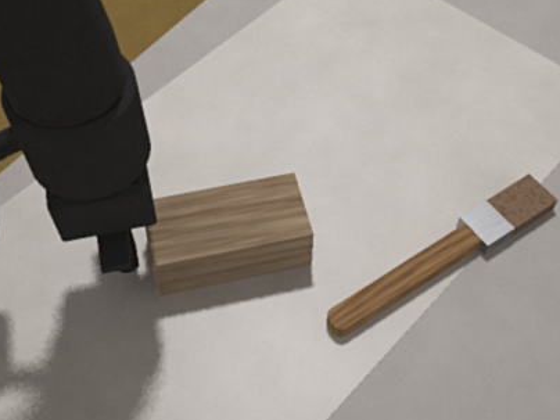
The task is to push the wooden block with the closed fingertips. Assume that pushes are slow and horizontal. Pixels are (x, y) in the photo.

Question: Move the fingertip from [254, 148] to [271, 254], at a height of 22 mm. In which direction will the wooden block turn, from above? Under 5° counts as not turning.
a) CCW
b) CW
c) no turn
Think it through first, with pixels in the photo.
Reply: In the photo, it goes mostly down.
The center of mass is at [227, 233].
The push's line passes right of the center of mass.
Pushing down, right of the center of mass, turns it clockwise.
Answer: b
